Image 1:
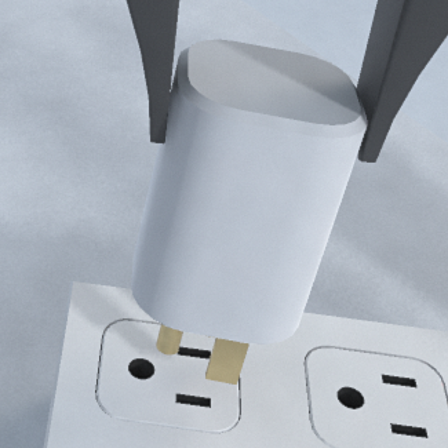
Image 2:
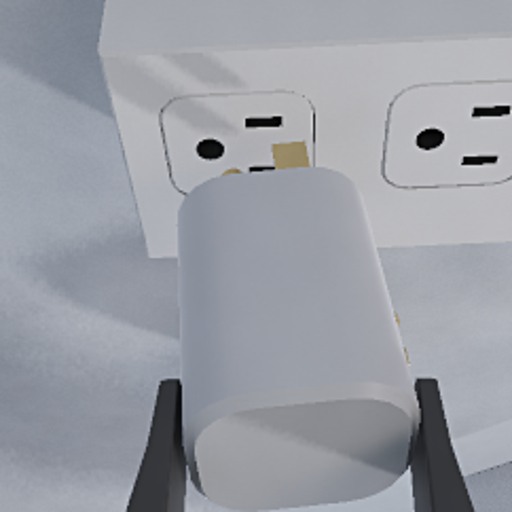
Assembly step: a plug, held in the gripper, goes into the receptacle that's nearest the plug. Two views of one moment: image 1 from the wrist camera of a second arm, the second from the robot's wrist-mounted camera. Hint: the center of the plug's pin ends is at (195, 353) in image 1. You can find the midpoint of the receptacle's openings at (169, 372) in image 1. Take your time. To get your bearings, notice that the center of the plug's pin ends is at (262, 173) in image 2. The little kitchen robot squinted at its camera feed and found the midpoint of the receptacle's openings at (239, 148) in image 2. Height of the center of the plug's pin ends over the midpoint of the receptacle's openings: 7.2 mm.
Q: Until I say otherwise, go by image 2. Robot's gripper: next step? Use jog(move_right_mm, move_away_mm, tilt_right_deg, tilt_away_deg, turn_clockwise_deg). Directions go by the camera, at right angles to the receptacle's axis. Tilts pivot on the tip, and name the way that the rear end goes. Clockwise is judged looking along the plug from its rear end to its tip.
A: jog(-4.4, -0.2, -4, 6, 0)
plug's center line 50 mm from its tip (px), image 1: (252, 149)
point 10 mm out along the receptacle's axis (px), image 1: (175, 340)
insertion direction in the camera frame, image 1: [-0.07, 0.82, 0.56]
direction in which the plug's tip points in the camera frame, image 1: [-0.15, 0.87, 0.48]
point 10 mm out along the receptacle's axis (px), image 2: (240, 183)
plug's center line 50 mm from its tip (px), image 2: (292, 377)
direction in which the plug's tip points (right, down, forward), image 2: [-0.10, -0.73, 0.67]
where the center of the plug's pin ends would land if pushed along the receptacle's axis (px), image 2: (261, 148)
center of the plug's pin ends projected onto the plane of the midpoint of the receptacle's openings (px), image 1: (190, 376)
